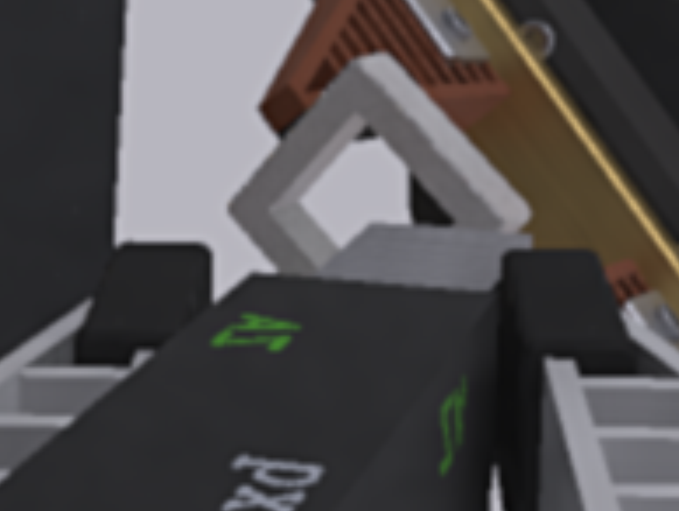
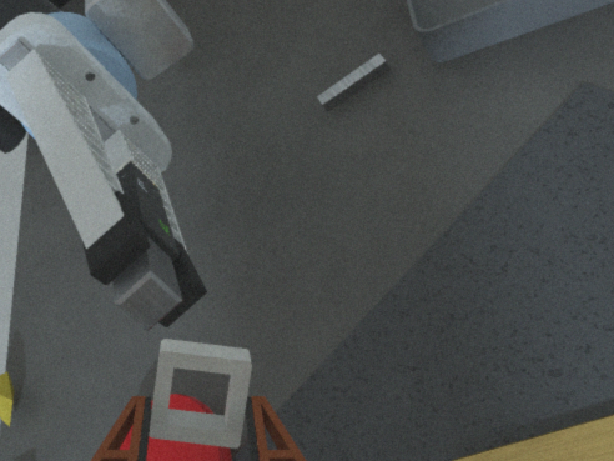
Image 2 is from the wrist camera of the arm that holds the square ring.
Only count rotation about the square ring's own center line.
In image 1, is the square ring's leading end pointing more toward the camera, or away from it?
toward
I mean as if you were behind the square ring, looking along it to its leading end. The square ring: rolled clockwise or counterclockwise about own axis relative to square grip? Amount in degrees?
clockwise, 8°
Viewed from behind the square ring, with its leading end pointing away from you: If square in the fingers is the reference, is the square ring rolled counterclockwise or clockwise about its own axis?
clockwise
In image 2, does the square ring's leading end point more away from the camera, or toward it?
away
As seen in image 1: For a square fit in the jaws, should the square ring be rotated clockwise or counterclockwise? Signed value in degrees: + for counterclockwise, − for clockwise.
-8
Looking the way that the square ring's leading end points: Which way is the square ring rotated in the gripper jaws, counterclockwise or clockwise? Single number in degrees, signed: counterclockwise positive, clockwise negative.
-8
